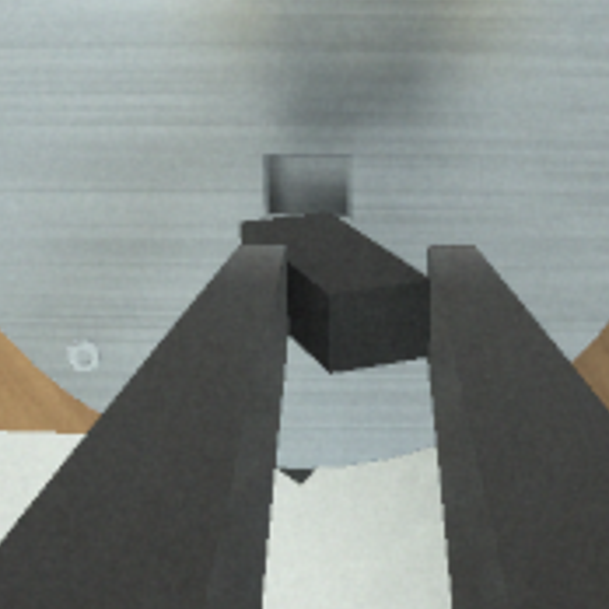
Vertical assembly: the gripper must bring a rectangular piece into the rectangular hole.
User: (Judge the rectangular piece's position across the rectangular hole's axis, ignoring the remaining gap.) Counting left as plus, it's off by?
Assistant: 1.7 mm

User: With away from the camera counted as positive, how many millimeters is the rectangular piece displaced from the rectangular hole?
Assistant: -2.0 mm

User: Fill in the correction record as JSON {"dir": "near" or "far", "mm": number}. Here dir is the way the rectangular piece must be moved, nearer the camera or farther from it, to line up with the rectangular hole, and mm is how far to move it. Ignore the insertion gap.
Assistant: {"dir": "far", "mm": 2.0}

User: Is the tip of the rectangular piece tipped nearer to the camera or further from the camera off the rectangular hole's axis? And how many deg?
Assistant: 6 deg further

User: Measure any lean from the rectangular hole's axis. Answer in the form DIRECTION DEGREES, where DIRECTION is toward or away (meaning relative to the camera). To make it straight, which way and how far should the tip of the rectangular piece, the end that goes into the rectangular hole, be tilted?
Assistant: toward 6
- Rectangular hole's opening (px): [308, 187]
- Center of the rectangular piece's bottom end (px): [286, 250]
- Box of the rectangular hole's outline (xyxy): [267, 157, 349, 217]
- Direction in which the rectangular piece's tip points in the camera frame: [-0.38, -0.25, 0.89]
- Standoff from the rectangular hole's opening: 34.1 mm
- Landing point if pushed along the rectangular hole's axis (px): [298, 173]
